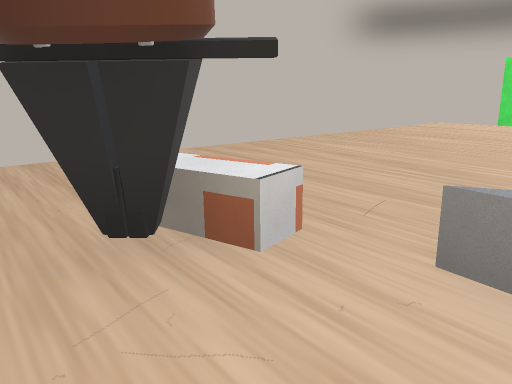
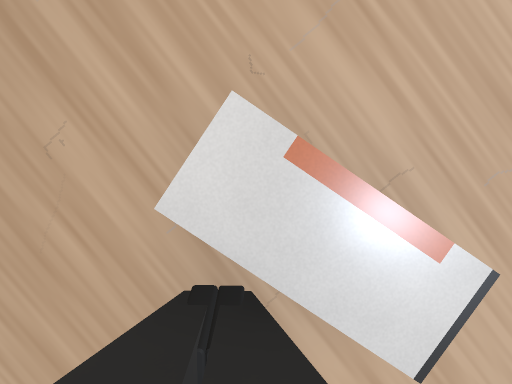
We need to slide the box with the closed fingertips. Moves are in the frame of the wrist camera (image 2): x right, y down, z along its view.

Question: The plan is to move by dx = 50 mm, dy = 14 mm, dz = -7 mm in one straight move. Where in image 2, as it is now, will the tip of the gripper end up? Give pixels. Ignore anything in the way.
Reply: (383, 360)

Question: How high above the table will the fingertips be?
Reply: 14 mm

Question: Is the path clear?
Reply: No.

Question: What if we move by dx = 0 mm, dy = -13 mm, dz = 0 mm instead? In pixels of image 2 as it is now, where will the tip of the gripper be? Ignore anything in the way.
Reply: (218, 265)
